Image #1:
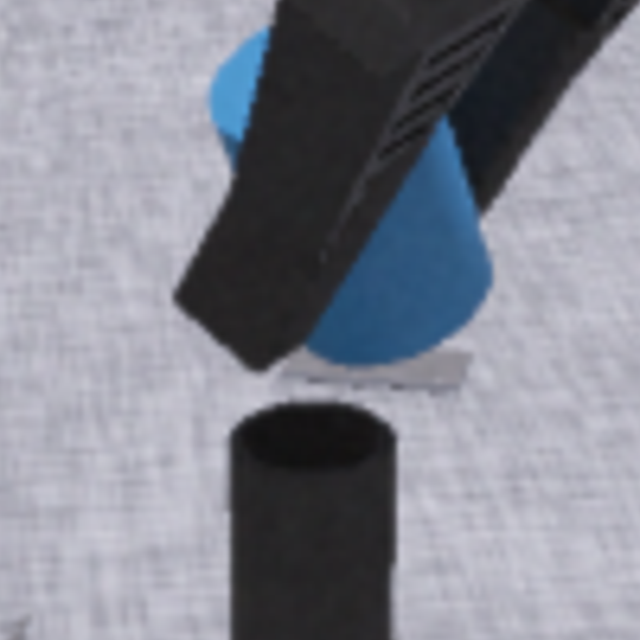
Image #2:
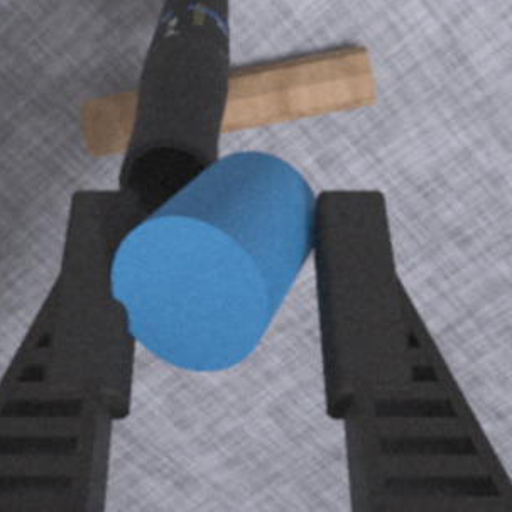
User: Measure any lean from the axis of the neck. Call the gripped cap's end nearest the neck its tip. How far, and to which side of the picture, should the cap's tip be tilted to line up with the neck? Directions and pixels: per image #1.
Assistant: 16° to the left
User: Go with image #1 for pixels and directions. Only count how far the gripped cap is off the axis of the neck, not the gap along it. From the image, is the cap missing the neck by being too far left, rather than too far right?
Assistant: No
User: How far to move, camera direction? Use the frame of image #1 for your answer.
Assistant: 12.5 mm toward the camera.
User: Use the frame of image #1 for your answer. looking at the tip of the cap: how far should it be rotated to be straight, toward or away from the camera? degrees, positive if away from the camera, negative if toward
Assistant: -14°
